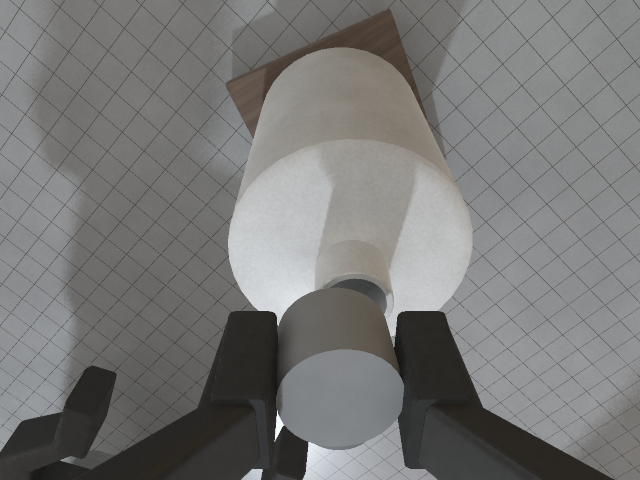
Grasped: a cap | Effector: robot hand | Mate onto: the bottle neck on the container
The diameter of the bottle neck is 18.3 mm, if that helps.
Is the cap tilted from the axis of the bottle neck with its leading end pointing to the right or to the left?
left
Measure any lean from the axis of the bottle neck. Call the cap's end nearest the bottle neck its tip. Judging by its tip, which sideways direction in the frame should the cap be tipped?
Right
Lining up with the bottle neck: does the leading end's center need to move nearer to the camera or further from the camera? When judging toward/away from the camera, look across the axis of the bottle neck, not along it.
nearer
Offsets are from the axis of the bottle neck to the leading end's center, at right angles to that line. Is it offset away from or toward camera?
Away
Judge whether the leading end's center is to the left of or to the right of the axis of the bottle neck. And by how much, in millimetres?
5.1 mm left
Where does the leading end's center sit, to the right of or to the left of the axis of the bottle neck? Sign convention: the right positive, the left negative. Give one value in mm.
-5.1
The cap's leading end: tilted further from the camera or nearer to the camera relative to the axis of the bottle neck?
further
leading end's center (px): [332, 333]
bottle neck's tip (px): [354, 305]
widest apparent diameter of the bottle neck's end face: 80 px
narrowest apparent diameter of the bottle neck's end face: 62 px
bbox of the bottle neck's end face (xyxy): [314, 272, 394, 334]
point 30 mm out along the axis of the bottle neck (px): [363, 410]
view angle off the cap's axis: 37.7 deg
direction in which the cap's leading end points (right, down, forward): [-0.05, -0.46, 0.89]
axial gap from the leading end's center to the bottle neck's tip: 8.2 mm
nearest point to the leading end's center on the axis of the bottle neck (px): [356, 329]
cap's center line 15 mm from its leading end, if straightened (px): [334, 386]
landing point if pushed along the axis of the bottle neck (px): [331, 308]
